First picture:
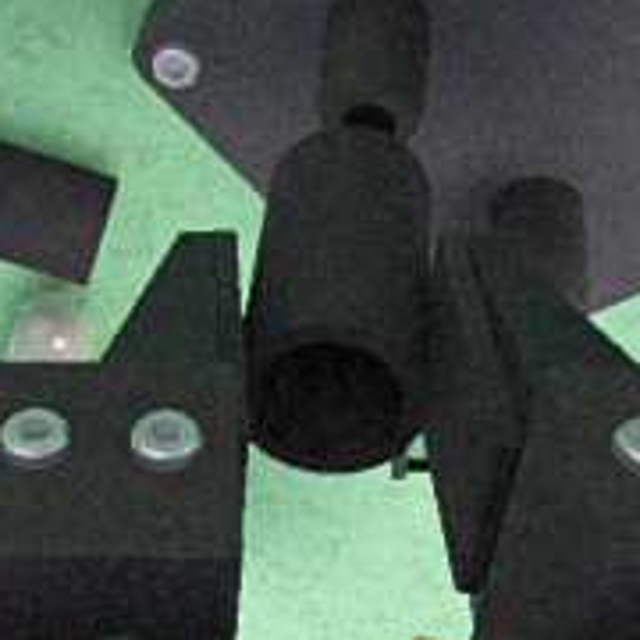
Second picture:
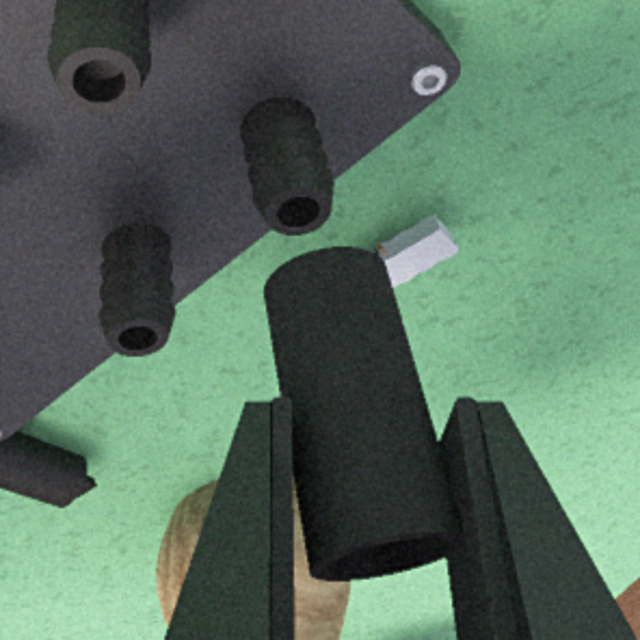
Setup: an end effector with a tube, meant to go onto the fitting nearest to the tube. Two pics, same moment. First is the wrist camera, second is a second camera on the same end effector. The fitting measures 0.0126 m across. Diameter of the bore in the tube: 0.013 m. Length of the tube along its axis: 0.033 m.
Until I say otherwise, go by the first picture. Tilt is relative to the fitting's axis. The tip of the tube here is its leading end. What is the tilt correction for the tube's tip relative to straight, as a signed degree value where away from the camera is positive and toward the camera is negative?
-9°
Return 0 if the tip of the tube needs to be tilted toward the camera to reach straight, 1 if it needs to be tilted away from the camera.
0
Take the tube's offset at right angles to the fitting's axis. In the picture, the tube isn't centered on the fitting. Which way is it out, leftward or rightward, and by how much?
Leftward, 1.3 mm
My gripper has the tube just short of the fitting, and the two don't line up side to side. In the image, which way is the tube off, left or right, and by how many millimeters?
Left, 1.3 mm
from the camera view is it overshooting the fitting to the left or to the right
to the left
